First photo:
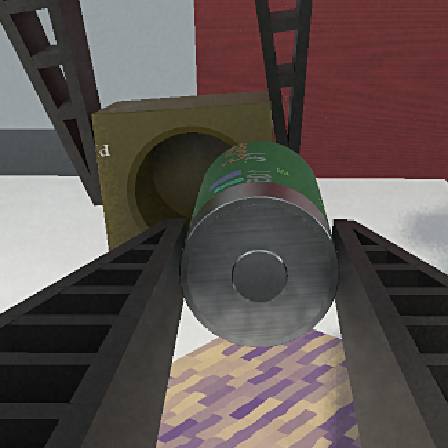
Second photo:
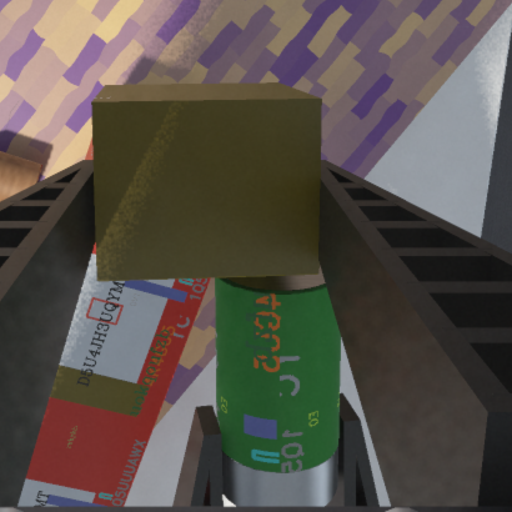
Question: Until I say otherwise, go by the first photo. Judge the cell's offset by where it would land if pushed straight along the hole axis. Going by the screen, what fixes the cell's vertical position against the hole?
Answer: Bring it higher
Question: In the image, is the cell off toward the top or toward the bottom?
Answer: Bottom
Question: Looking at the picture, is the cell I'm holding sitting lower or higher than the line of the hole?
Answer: lower
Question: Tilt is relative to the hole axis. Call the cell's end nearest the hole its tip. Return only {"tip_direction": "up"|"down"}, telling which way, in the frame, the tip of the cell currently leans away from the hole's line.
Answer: {"tip_direction": "up"}
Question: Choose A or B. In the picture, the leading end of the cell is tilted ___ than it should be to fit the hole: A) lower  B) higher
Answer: B
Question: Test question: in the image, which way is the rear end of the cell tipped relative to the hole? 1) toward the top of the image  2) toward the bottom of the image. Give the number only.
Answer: 2
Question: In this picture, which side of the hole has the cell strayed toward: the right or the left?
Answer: It has strayed toward the right.
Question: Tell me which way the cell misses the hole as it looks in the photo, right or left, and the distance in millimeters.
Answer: Right, 18.8 millimeters
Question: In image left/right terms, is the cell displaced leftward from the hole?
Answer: No
